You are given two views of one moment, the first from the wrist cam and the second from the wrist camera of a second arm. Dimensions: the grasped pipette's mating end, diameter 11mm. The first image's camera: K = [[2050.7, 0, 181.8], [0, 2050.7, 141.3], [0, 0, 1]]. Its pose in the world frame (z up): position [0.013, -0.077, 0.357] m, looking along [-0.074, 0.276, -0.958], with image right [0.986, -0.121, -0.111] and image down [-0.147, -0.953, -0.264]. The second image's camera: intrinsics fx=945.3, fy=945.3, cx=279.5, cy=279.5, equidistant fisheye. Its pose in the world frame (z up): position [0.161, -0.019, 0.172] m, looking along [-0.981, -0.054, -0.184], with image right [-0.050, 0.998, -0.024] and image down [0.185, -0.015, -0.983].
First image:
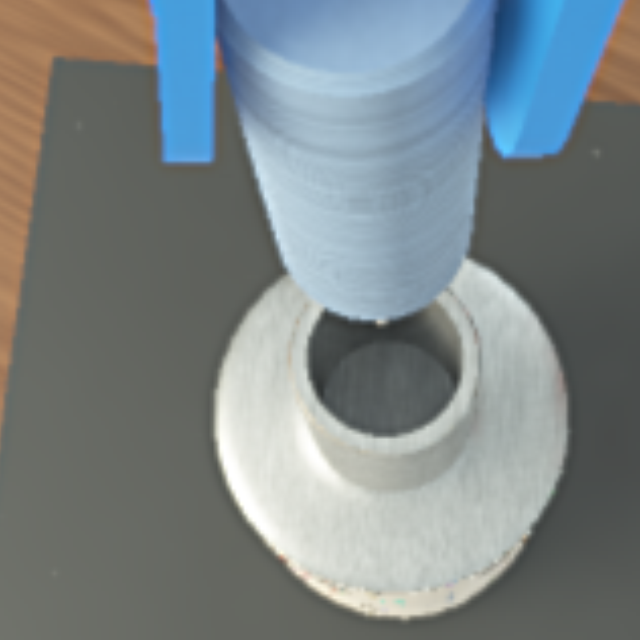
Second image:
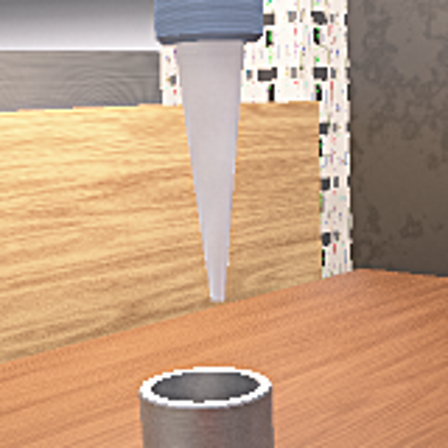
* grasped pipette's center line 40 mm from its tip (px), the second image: [209, 44]
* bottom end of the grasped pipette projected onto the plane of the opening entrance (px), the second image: [221, 386]
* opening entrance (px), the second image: [205, 385]
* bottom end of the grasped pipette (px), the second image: [218, 299]
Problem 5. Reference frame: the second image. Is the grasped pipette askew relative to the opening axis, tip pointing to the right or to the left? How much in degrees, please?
0.0°
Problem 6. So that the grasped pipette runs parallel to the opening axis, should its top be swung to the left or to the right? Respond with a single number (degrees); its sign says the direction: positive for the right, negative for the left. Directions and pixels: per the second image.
0.0
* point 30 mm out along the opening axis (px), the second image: [197, 201]
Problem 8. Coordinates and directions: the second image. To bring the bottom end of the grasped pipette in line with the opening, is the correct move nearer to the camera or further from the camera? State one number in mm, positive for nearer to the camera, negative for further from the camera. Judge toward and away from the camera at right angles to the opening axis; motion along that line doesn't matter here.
-1
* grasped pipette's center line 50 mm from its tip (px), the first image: [371, 201]
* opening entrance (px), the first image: [384, 358]
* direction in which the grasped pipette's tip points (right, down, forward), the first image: [0.11, 0.26, 0.96]
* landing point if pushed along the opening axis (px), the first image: [383, 335]
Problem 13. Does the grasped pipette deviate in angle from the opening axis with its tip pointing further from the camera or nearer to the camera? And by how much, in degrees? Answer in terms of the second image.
0.0°
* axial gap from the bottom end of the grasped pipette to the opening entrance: 14 mm
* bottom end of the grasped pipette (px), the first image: [381, 311]
